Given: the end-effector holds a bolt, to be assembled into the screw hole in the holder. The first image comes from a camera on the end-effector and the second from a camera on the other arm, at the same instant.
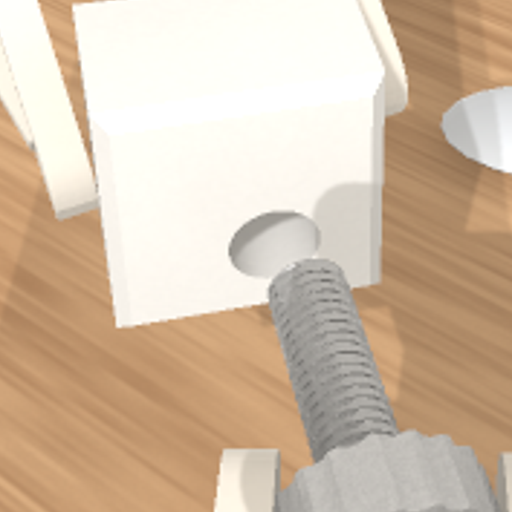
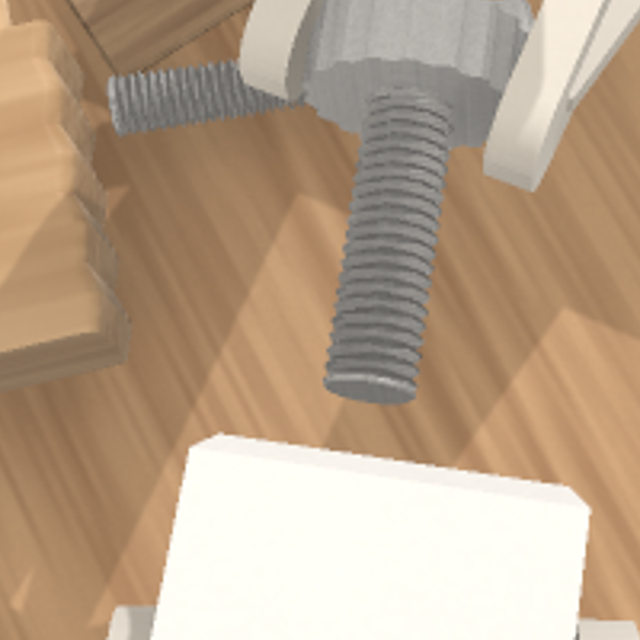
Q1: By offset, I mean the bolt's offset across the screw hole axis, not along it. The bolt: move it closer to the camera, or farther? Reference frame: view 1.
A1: Farther
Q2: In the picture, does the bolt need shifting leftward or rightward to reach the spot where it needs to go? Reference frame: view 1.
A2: It needs shifting leftward.
